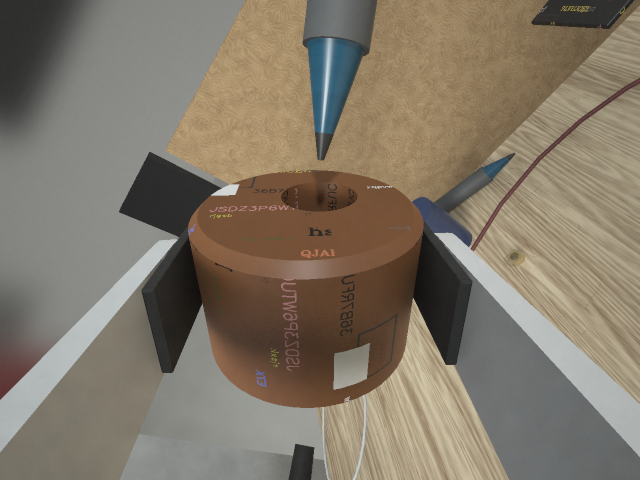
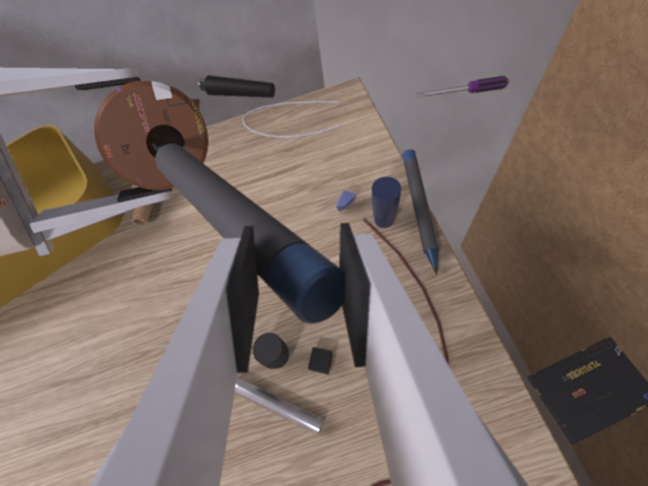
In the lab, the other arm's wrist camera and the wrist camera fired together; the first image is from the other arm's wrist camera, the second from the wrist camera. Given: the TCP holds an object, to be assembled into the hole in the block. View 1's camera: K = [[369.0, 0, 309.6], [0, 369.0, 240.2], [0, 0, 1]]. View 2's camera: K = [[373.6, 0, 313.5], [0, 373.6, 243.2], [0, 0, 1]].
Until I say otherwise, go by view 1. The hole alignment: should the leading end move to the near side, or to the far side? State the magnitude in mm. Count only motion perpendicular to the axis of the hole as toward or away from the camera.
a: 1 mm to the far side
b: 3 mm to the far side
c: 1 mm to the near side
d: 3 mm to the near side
b
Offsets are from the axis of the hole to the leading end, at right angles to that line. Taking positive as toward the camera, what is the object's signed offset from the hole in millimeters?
+3 mm
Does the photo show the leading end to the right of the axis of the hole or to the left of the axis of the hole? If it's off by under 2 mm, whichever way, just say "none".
none
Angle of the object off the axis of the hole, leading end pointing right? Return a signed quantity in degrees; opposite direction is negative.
-8.1
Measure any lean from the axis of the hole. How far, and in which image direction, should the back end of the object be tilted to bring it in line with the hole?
8.1° to the left
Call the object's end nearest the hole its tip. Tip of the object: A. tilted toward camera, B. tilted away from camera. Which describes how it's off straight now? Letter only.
A
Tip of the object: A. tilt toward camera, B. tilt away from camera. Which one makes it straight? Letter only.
B
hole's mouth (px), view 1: (319, 195)
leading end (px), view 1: (320, 160)
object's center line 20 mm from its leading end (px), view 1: (332, 70)
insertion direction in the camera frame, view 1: [0.02, 0.87, 0.49]
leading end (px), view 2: (158, 147)
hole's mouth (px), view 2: (165, 143)
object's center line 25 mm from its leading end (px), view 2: (172, 160)
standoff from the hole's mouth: 10 mm
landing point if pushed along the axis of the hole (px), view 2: (160, 145)
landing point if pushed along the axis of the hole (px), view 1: (320, 199)
